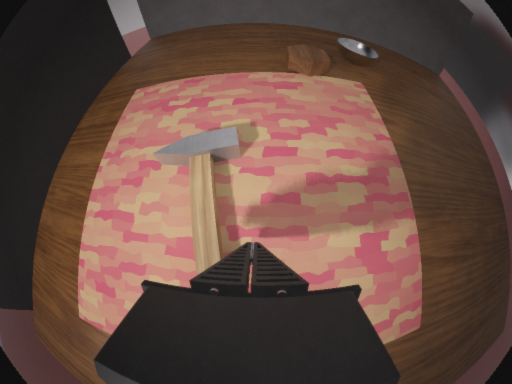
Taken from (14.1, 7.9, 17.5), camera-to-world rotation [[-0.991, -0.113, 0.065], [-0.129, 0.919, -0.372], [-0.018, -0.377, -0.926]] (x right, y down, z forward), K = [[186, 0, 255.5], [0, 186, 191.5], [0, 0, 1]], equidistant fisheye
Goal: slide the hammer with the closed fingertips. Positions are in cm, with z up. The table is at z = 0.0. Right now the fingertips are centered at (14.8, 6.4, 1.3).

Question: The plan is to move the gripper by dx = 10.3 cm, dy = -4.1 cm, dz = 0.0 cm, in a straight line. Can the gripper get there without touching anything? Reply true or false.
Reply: false
